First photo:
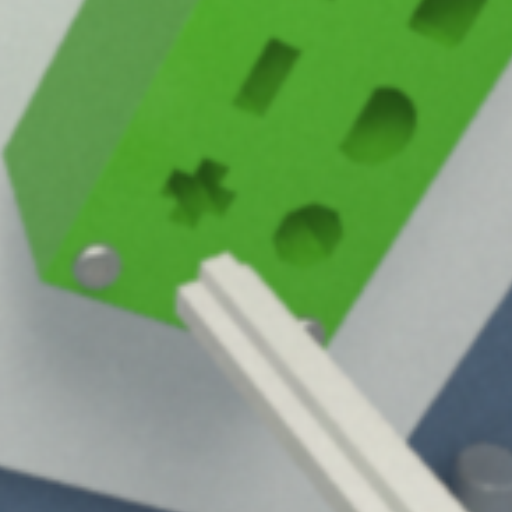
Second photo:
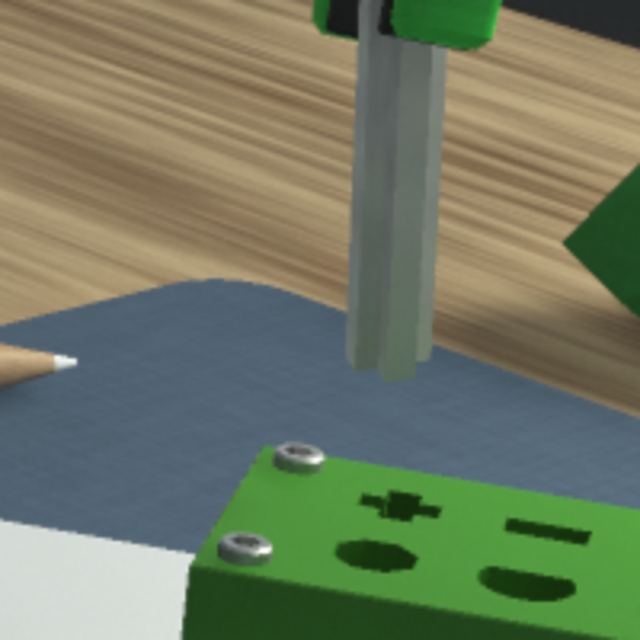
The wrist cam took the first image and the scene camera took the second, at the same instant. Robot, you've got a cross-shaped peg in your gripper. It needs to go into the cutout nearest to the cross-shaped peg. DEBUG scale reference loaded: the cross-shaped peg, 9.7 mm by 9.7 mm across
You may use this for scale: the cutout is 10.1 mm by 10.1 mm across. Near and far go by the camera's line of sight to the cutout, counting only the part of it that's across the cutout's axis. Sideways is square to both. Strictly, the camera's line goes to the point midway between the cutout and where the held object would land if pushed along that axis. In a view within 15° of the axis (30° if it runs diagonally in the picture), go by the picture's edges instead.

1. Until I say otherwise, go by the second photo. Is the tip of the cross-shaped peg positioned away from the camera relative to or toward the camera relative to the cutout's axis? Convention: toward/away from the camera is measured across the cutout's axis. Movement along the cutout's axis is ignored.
Away
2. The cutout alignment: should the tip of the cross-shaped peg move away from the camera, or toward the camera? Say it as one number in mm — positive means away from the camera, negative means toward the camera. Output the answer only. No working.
-2
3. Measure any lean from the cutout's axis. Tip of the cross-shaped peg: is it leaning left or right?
Right.
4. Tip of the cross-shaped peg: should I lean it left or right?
Left.
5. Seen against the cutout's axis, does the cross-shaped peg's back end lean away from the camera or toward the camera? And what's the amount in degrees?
19° toward
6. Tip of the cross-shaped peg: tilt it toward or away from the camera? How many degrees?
Toward, 19°
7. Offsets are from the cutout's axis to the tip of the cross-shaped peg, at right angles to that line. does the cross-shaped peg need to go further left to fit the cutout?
no
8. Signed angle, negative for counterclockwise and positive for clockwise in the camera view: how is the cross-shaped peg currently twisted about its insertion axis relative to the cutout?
-29°
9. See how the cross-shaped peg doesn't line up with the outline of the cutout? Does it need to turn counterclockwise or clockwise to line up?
clockwise
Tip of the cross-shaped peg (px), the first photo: x=211, y=287
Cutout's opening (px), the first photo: x=198, y=193
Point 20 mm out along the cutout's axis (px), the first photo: x=243, y=274
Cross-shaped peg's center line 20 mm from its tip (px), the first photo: x=306, y=401
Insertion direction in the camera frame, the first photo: [-0.25, -0.41, 0.88]
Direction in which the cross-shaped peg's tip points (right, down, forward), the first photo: [-0.50, -0.52, 0.69]
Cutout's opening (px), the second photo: x=399, y=506
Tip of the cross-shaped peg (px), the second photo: x=387, y=356
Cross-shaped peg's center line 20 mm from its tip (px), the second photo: x=394, y=222
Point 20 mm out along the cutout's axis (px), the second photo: x=419, y=351
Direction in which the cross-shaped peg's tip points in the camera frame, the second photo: [-0.01, 0.83, 0.56]
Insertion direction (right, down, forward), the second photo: [-0.10, 0.96, 0.27]
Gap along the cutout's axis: 18 mm
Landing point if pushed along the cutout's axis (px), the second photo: x=370, y=496
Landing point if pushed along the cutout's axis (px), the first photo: x=173, y=213
